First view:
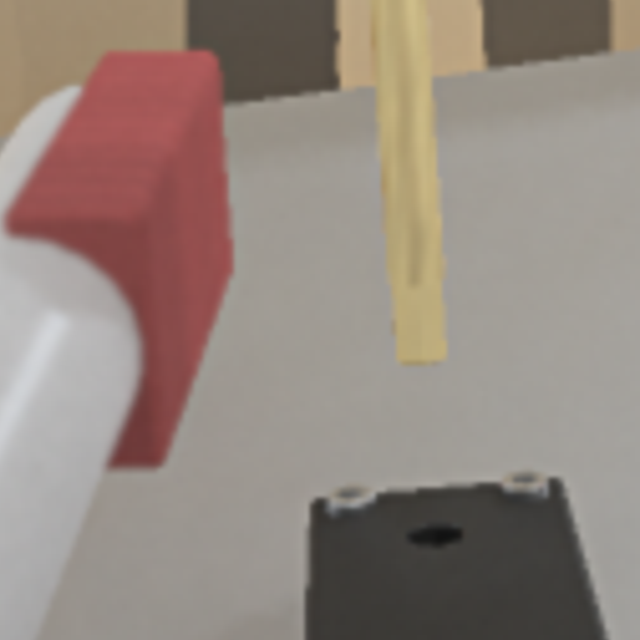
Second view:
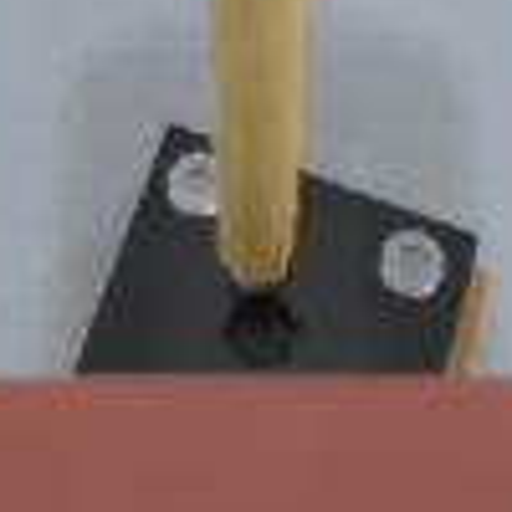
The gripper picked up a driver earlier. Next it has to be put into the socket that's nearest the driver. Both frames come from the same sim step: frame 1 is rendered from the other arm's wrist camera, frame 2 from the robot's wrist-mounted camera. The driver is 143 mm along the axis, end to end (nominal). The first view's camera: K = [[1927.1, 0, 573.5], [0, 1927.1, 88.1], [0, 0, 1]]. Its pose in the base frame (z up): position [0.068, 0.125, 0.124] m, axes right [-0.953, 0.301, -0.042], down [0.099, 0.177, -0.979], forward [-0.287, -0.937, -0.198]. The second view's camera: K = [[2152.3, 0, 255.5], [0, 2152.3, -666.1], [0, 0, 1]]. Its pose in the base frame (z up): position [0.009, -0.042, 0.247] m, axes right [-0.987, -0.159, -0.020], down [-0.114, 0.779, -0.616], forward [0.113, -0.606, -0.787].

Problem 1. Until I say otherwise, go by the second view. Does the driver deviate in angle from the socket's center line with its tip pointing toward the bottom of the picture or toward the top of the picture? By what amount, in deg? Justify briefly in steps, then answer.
Tip at [256, 250]
30 mm back along its center line: [256, 117]
If it were straight, that would be at [248, 142]
The difference has a component of 25.6 px toward the top of the picture
At about 12.97 px/mm, that's 25.6 / 12.97 = 2.0 mm
Its tail end leans asin(2.0 / 30) = 4° that way, so its tip points toward the bottom of the picture
=> Down, 4°
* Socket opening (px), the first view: [435, 533]
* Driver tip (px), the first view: [421, 359]
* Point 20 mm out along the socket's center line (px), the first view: [426, 380]
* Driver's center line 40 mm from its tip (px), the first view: [400, 33]
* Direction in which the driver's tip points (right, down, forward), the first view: [0.05, 0.99, 0.13]
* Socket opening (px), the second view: [260, 328]
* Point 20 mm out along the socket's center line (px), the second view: [256, 271]
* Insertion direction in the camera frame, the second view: [0.02, 0.62, 0.79]
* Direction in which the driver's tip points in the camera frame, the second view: [0.00, 0.67, 0.75]
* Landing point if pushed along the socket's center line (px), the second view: [260, 315]
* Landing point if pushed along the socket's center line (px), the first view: [431, 530]
